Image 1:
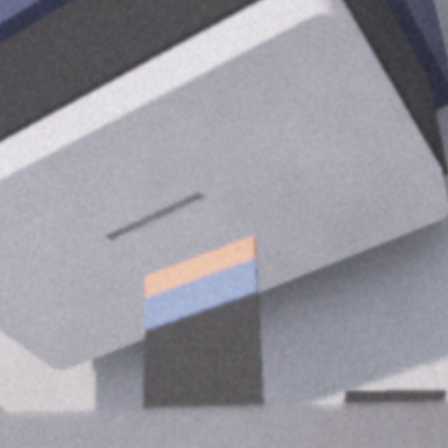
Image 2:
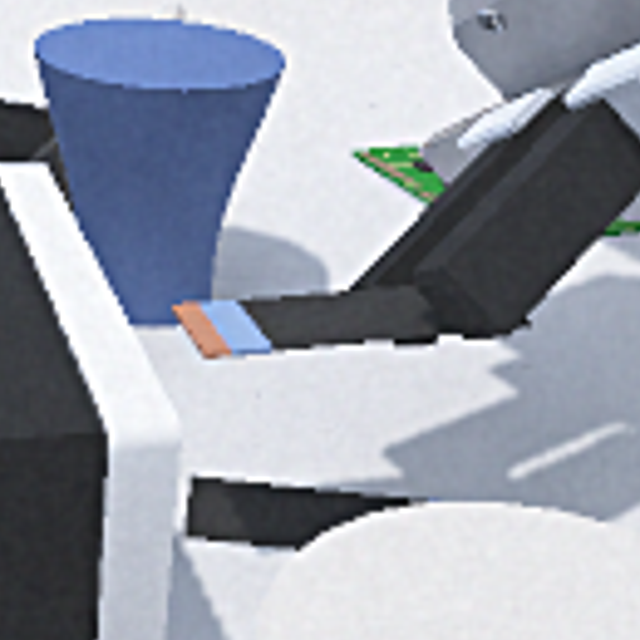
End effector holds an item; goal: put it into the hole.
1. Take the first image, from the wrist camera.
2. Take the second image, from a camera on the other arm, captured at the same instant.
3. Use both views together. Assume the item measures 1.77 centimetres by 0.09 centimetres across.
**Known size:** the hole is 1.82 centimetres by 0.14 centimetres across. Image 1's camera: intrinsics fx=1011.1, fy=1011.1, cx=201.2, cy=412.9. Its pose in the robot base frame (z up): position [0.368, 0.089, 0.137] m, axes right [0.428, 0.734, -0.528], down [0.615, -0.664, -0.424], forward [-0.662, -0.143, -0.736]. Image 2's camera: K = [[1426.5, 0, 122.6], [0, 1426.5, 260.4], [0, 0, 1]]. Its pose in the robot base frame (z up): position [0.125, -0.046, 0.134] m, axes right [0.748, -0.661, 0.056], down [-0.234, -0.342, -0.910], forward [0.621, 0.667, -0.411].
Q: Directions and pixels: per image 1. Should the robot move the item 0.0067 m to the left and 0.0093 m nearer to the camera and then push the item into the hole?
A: No. That move goes the wrong way. Twist the item 3° anticlockwise, as seen from its rear end. Shift the item 0.0067 m to the left and 0.0093 m further from the camera. Then guide it straight in.
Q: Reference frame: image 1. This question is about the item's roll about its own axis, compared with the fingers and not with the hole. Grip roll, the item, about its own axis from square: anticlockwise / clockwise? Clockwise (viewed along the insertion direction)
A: anticlockwise
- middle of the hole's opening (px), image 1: [153, 218]
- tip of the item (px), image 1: [199, 258]
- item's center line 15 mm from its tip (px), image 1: [200, 342]
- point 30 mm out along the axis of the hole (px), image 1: [155, 375]
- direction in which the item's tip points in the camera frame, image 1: [-0.01, -0.84, 0.54]
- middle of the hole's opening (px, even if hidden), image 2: [92, 401]
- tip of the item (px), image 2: [187, 331]
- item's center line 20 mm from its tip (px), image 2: [317, 319]
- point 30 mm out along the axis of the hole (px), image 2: [298, 386]
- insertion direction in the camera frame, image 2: [-0.97, 0.05, -0.24]
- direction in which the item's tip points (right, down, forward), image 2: [-0.97, 0.08, -0.22]
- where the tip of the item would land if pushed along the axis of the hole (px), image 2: [77, 337]
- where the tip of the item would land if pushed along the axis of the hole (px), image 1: [196, 175]
